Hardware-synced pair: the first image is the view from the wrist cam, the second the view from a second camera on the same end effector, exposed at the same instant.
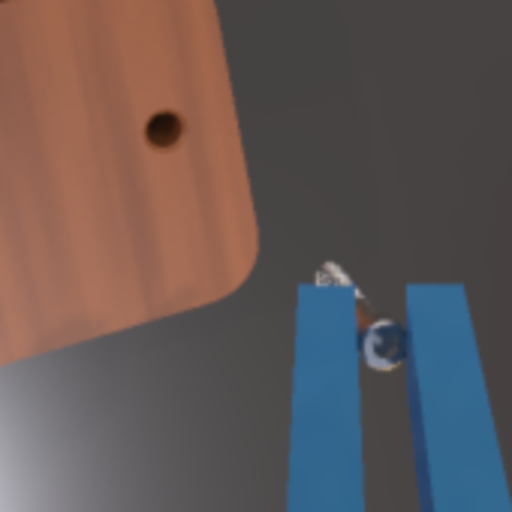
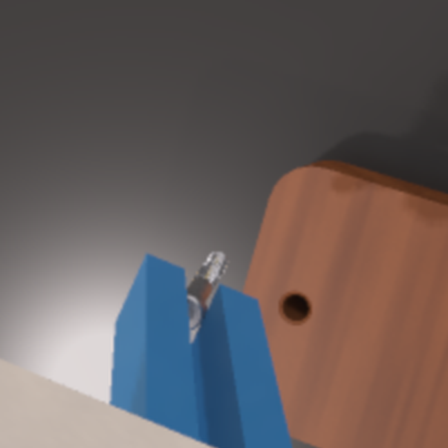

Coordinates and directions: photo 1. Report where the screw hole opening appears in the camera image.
(165, 131)
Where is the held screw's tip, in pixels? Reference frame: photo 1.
(328, 276)
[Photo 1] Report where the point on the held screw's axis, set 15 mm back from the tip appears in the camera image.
(365, 321)
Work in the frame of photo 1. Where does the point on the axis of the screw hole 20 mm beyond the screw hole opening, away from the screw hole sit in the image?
(215, 185)
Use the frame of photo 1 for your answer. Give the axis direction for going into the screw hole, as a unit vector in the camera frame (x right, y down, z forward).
[-0.28, -0.23, 0.93]
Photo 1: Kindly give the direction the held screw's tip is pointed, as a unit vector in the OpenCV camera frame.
[-0.15, -0.14, 0.98]
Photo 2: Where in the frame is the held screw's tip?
(217, 261)
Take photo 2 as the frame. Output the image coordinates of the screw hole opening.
(295, 308)
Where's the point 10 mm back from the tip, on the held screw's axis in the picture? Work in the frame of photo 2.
(204, 283)
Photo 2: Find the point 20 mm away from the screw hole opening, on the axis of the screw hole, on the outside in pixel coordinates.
(268, 331)
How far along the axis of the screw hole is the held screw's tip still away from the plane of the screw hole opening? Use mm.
29.5 mm
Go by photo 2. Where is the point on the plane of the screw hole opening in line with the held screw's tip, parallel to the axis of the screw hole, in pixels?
(264, 236)
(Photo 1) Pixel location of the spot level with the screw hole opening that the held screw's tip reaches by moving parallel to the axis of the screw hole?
(241, 186)
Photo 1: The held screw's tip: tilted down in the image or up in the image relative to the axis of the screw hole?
Down
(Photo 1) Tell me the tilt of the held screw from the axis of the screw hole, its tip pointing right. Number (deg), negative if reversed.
7
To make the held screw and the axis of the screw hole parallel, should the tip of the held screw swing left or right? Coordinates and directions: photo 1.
Left
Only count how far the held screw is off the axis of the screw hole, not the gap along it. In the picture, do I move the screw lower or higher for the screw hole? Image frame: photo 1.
Move it higher in the picture.
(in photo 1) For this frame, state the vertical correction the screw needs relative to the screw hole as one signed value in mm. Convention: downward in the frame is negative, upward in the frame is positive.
+7.7 mm
